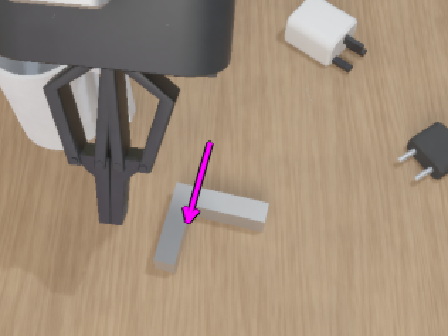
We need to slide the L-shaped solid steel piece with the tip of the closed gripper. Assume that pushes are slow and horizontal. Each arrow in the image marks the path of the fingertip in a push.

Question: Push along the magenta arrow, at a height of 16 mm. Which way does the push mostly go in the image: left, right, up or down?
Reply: down

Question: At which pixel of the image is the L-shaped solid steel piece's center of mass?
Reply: (201, 218)

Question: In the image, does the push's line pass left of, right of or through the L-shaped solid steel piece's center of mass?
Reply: Left of it

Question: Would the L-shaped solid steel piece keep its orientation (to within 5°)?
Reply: No
